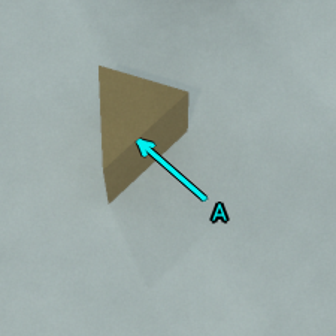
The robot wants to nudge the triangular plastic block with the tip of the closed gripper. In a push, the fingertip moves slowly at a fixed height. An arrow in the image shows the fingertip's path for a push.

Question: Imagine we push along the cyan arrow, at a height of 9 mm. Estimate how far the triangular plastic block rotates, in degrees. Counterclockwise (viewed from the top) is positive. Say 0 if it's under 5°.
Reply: 0
